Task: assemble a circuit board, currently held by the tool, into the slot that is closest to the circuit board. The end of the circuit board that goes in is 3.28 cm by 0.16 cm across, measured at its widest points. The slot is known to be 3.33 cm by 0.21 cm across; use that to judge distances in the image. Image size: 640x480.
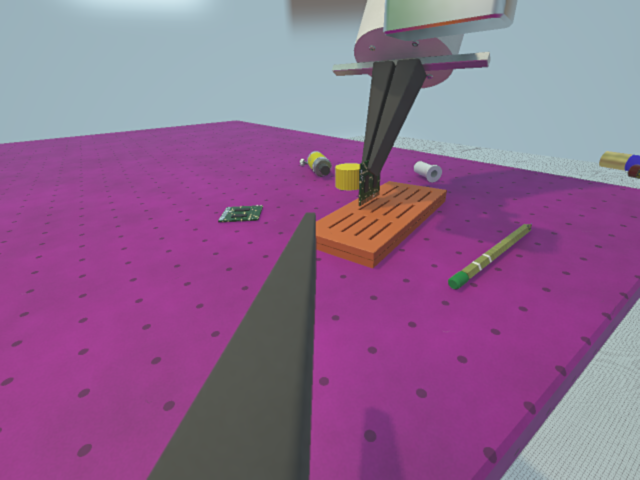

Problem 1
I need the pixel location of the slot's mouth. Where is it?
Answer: (369, 203)
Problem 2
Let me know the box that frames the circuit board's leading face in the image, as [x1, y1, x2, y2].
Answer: [358, 194, 379, 206]
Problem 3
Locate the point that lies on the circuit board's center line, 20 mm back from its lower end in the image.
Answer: (370, 176)
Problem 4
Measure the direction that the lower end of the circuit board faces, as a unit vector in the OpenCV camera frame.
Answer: [0.04, 0.89, 0.46]
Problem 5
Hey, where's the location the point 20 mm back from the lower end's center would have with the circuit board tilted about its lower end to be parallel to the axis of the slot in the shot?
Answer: (370, 176)
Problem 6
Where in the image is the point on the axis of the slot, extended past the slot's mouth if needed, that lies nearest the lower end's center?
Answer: (369, 200)
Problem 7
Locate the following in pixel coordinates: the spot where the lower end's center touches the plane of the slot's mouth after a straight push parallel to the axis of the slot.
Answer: (369, 203)
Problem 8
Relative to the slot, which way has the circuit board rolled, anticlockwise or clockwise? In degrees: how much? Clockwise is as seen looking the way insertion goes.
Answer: 0°
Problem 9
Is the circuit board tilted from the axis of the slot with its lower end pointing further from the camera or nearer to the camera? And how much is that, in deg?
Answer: 0°
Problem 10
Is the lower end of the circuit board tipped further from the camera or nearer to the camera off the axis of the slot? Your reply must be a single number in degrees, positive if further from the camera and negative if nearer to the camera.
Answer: 0
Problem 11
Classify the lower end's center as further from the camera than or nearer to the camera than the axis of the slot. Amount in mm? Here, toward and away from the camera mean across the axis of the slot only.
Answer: Can't tell exactly from this view: somewhere between 3 mm nearer and 8 mm further. I'd look again from closer, or from another side.
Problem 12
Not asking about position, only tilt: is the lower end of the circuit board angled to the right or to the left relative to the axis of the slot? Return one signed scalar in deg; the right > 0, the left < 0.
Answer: 0
